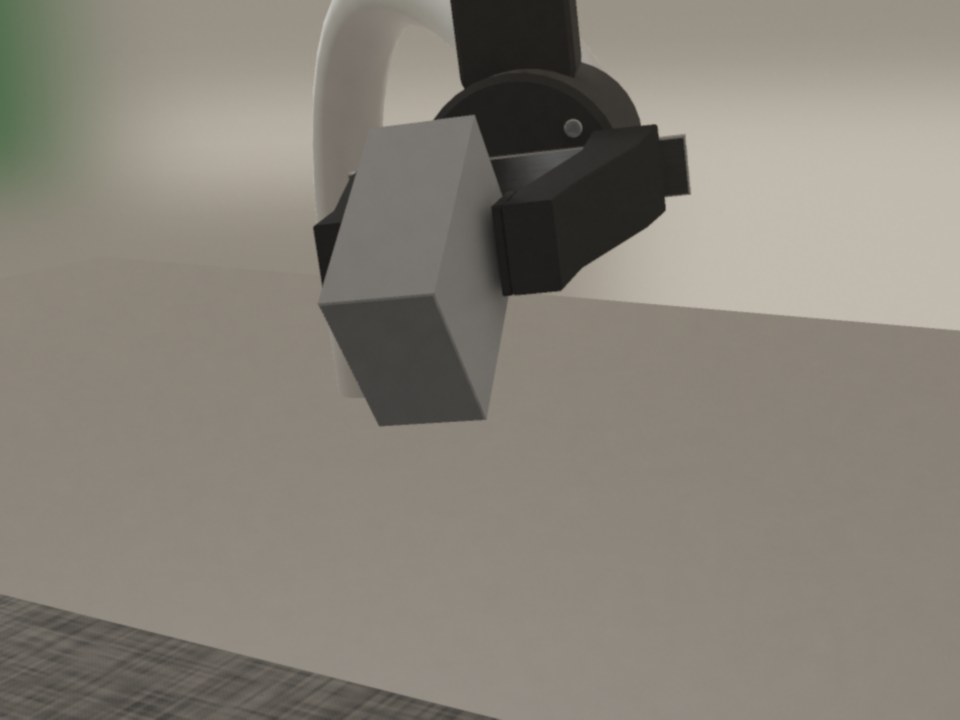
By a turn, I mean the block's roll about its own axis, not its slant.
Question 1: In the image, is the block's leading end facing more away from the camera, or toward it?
Toward
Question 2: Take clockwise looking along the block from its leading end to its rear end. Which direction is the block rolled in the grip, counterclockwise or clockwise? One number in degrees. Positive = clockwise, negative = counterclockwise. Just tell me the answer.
-4
